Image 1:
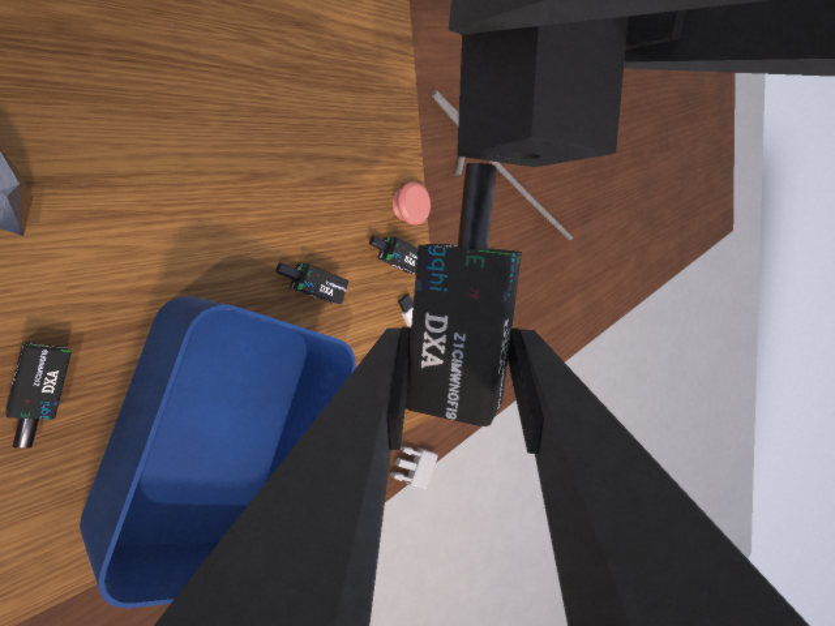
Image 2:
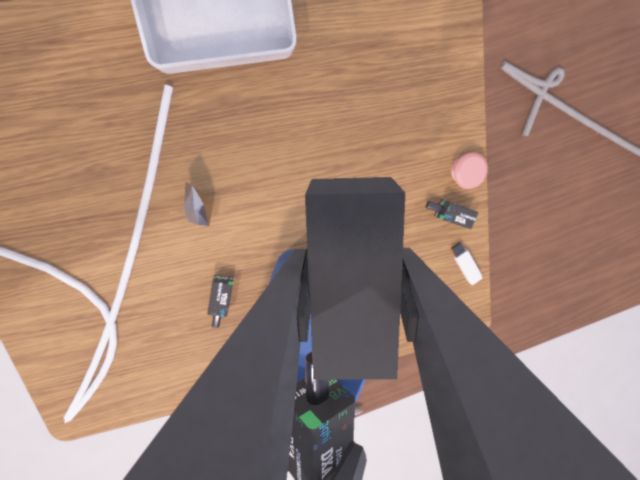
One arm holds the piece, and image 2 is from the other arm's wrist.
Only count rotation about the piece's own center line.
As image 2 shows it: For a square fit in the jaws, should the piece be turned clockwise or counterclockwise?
Counterclockwise
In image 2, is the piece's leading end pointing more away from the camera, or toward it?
Toward
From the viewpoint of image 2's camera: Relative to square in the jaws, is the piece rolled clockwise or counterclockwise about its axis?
Clockwise
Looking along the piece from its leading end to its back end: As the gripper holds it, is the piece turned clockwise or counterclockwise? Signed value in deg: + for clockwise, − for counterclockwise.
16
